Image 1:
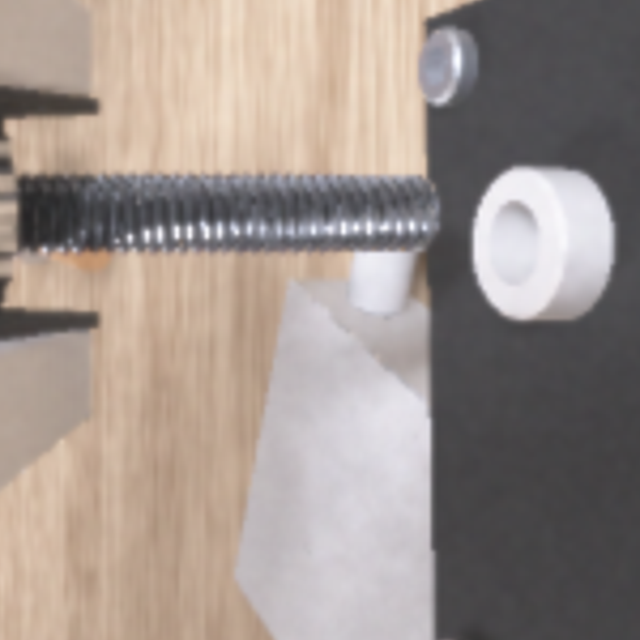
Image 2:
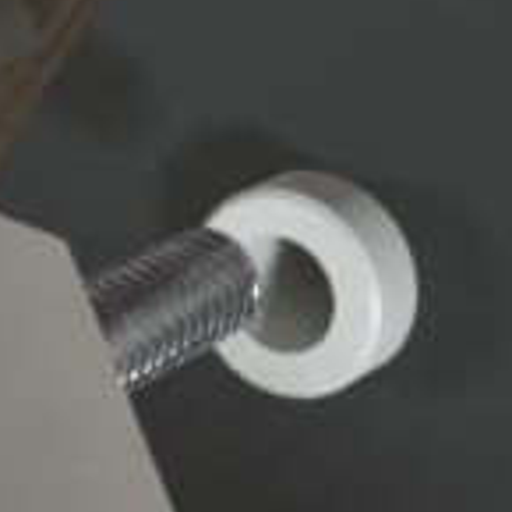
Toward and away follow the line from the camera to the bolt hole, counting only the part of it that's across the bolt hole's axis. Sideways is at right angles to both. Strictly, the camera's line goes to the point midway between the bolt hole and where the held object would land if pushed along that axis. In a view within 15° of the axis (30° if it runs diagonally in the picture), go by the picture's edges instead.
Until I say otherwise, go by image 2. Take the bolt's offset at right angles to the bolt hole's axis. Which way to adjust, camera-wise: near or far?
Far.

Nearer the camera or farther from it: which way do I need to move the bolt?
Farther from it.

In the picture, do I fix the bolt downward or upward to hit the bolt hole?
Fix it downward in the picture.
